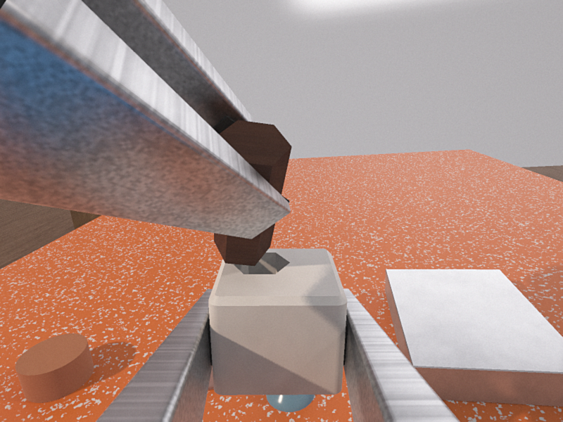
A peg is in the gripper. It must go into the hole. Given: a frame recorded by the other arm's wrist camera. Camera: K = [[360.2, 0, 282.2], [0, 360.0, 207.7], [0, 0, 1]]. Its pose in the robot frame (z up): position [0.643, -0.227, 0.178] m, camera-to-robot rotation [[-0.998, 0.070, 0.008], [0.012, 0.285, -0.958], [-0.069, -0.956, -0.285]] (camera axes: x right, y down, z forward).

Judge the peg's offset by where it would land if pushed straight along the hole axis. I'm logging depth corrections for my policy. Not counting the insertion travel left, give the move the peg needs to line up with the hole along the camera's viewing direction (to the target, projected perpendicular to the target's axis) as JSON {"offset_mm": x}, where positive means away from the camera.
{"offset_mm": -2.3}
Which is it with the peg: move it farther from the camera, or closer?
Move it closer to the camera, 2.3 mm.
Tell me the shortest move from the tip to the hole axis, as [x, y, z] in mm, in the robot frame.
[-7.1, 1.7, -0.5]
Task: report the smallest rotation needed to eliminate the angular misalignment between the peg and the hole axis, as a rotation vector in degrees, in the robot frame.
[32, 9, 2]
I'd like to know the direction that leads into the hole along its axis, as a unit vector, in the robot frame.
[0.07, 0.00, -1.00]
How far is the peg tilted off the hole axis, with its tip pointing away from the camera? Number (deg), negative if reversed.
32
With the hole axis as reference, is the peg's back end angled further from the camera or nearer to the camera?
nearer
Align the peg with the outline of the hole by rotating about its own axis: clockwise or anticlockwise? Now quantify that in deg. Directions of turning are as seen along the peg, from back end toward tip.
clockwise, 1°
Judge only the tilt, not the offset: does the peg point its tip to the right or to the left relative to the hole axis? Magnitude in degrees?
left, 6°
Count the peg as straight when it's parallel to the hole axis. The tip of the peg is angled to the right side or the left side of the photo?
It is angled to the left side.
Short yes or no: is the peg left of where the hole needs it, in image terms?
Yes
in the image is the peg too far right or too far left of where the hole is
too far left
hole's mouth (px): [260, 262]
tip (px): [242, 244]
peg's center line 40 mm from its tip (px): [251, 166]
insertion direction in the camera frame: [0.00, 0.96, 0.28]
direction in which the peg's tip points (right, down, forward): [-0.15, 0.66, 0.74]
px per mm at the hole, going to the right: 2.6
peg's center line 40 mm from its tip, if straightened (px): [239, 138]
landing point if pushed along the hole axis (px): [242, 260]
